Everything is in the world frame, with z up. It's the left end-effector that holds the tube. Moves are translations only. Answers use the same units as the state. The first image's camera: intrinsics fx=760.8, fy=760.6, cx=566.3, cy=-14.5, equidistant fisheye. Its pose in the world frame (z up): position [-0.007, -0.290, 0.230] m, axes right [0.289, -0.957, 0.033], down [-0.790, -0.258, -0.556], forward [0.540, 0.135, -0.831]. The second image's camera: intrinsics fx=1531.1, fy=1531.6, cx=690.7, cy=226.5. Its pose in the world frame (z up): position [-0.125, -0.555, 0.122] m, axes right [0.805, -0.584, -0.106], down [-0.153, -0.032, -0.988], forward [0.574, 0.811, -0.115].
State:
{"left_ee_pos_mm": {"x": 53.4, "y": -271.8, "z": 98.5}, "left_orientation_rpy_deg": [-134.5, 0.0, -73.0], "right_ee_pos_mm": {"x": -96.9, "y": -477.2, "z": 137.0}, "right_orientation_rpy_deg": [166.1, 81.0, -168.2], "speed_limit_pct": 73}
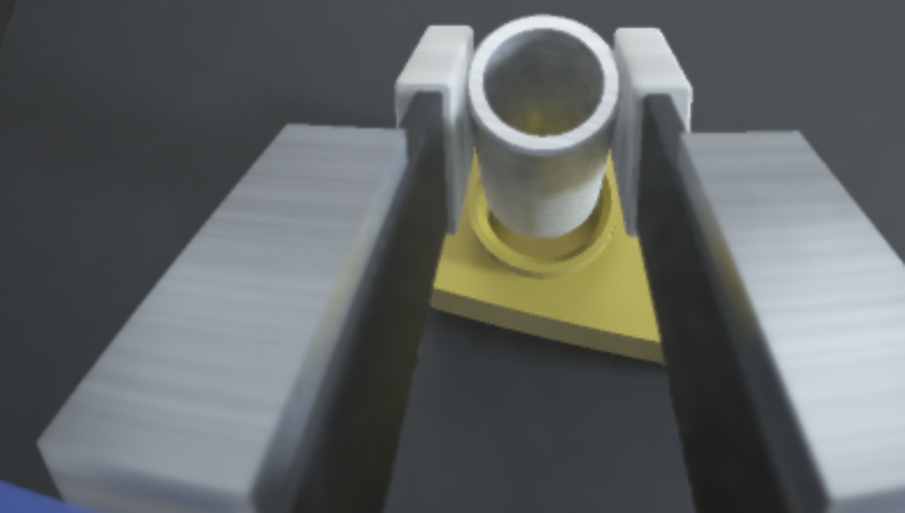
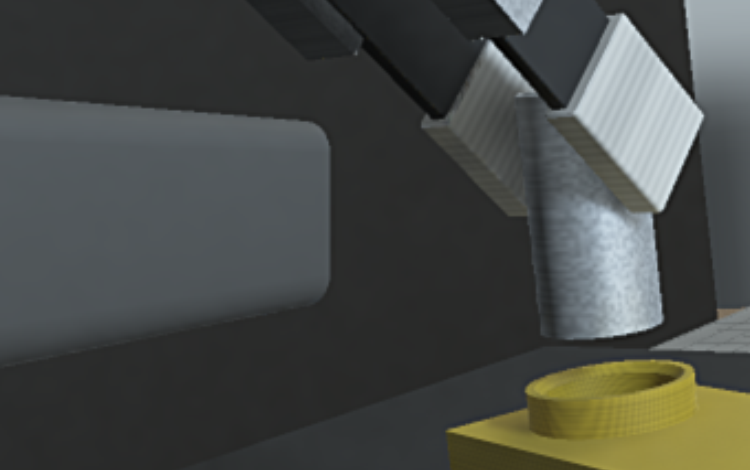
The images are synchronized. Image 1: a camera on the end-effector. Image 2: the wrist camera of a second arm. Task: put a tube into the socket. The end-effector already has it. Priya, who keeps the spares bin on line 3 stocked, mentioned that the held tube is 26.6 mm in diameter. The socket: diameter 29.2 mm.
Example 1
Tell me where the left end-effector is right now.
{"x": 53.4, "y": -271.8, "z": 98.5}

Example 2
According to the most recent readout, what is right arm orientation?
[166.1, 81.0, -168.2]
